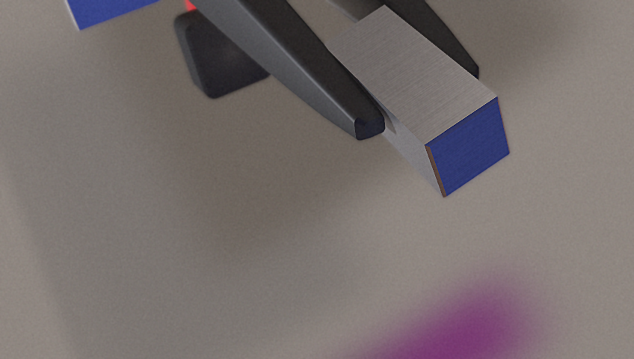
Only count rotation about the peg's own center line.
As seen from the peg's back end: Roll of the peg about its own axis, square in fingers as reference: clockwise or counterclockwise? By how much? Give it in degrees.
13 degrees clockwise
